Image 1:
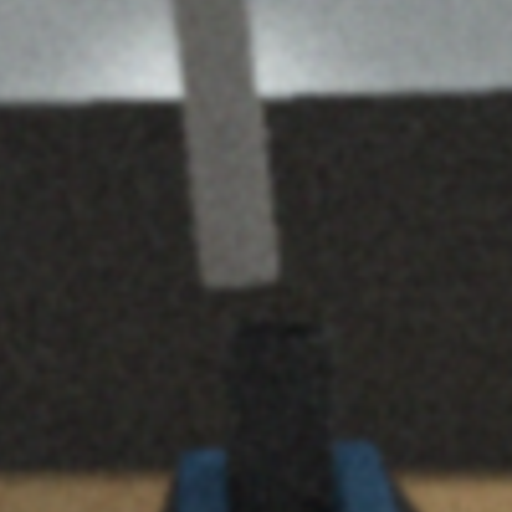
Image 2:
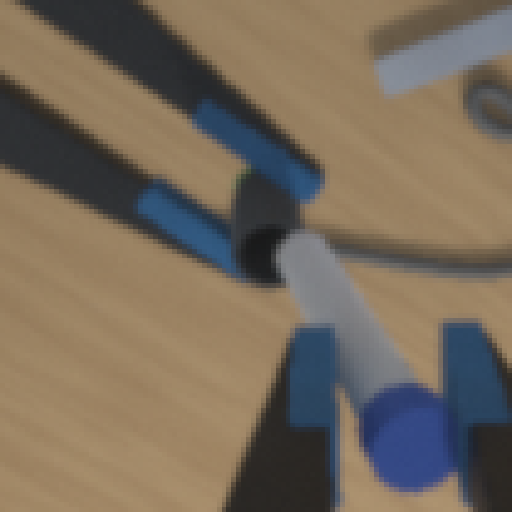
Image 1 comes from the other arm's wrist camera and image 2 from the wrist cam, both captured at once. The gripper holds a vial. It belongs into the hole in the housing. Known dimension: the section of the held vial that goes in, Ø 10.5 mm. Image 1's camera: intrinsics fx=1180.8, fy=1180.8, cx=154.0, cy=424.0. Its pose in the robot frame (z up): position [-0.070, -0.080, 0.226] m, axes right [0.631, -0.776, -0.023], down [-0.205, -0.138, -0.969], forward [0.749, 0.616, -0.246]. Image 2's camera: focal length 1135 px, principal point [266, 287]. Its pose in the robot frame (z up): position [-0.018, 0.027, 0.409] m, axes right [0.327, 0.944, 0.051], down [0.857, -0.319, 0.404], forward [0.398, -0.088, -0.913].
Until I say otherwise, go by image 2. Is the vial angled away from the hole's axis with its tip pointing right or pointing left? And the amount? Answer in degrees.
Left, 9°

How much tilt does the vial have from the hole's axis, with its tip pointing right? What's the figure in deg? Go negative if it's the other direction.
-9

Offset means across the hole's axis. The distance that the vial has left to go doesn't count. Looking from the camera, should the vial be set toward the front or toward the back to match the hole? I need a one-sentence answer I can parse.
It should be set toward the back.

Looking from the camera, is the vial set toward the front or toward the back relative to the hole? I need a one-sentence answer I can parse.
It is set toward the front.

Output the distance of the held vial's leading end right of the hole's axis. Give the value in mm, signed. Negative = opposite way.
+6

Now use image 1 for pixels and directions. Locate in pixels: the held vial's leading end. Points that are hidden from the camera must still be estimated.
[240, 283]

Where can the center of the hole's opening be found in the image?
[279, 330]

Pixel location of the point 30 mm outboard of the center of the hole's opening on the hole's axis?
[278, 108]

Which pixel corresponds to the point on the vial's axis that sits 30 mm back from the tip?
[217, 65]

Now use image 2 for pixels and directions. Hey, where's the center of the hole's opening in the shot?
[270, 254]

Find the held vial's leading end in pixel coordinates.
[302, 255]

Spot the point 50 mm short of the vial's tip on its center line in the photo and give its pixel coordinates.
[366, 364]

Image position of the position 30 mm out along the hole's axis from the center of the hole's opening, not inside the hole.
[274, 314]

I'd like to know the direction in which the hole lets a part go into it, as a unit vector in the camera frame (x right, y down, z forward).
[-0.02, -0.38, 0.93]

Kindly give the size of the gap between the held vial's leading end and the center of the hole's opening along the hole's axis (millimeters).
6 mm

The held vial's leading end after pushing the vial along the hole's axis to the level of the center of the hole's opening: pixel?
[300, 244]

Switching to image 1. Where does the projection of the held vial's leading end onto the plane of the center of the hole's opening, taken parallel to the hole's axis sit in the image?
[241, 325]

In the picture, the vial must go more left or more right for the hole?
More right

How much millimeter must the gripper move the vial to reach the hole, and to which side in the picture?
5 mm to the right
